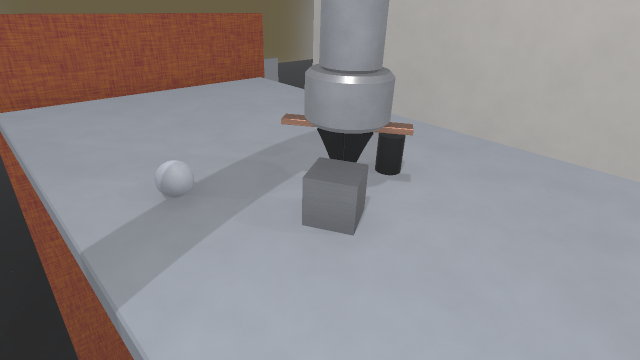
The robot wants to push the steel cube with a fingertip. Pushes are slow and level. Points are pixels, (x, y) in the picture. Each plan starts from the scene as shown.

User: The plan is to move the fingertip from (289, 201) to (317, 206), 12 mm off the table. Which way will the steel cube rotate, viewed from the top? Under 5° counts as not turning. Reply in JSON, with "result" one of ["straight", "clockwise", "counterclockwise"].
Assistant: {"result": "counterclockwise"}

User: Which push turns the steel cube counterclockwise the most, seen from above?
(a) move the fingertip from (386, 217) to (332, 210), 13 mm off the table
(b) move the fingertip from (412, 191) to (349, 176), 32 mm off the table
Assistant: (b)

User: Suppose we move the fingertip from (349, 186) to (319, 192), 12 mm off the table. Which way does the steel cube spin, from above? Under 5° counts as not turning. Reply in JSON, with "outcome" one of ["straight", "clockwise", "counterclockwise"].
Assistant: {"outcome": "counterclockwise"}

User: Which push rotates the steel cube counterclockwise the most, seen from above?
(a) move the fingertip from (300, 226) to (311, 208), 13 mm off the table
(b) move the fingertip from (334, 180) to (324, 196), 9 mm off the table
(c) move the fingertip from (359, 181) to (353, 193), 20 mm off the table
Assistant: (b)
